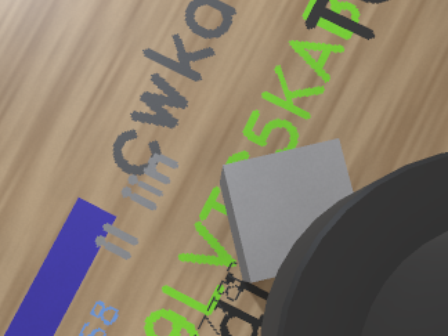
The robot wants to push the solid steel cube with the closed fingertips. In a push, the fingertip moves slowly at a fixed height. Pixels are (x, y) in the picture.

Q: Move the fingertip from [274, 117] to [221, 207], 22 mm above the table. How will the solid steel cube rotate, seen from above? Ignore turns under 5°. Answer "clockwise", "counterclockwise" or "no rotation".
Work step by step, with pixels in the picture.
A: In the picture, it goes mostly down.
The center of mass is at [286, 215].
The push's line passes left of the center of mass.
Pushing down, left of the center of mass, turns it counterclockwise.
Answer: counterclockwise
